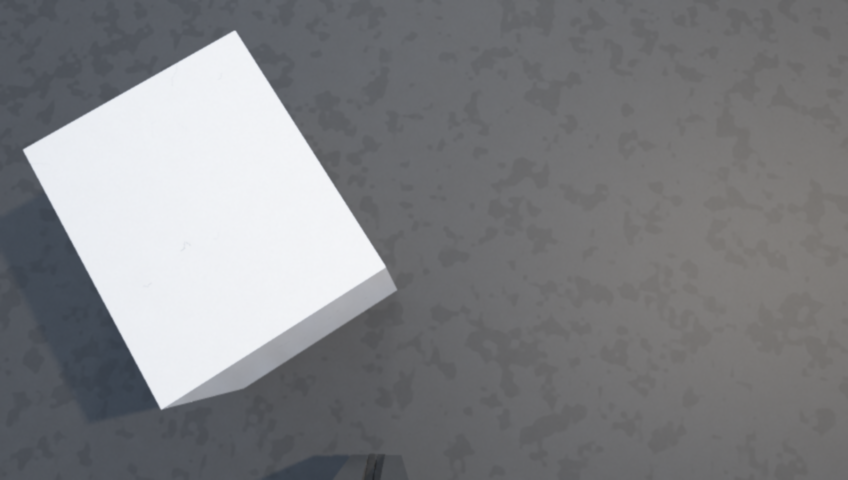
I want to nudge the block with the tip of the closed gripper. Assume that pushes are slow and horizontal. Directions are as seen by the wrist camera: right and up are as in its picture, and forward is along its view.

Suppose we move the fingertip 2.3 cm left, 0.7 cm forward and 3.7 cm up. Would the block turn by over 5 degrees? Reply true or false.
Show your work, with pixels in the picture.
The push goes from (377, 471) to (282, 300).
In the picture, it goes mostly up.
The center of mass is at (239, 231). Projected to the push's height, it's at (254, 240).
The push's line passes through the center of mass.
Pushing up, through the center of mass, slides it with almost no turn.
Answer: false
